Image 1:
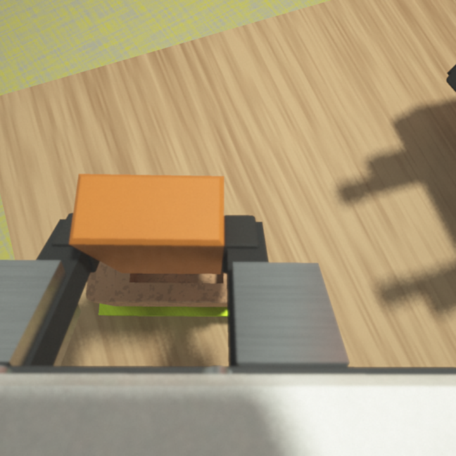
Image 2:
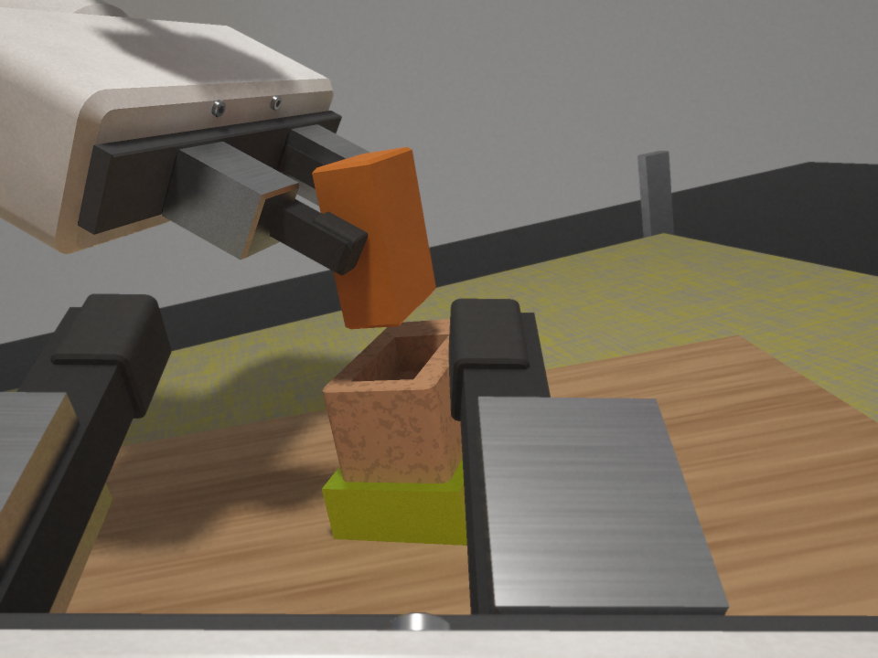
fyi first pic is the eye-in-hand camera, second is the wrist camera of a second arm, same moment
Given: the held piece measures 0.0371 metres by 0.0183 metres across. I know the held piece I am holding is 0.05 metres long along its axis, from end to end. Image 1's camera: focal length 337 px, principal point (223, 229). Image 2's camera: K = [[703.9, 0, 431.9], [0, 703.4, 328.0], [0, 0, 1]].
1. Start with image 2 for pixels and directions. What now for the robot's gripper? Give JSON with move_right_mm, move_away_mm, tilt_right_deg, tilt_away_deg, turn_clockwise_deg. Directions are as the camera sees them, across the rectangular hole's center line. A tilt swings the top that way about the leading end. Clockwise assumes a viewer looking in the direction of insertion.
{"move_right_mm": 0.1, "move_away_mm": -0.2, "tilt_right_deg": 0, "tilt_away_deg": 0, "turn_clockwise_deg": 0}
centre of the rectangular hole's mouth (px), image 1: (177, 258)
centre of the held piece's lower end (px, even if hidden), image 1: (172, 250)
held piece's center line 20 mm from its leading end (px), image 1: (165, 237)
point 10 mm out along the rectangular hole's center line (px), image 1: (175, 253)
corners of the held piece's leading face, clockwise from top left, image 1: (129, 230), (217, 231), (217, 271), (126, 270)
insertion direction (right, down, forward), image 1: [-0.02, 0.27, 0.96]
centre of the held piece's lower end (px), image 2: (394, 310)
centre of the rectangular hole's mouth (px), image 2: (403, 356)
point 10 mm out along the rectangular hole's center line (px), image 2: (397, 328)
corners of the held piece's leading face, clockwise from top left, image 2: (351, 329), (390, 296), (432, 292), (398, 326)
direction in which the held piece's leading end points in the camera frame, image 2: [0.17, 0.94, 0.30]
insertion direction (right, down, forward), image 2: [0.16, 0.94, 0.30]
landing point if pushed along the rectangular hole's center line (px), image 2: (402, 356)
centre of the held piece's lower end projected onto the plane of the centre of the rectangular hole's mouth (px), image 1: (177, 258)

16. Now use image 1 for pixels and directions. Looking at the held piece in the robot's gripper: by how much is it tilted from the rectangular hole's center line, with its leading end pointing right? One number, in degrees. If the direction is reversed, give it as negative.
0
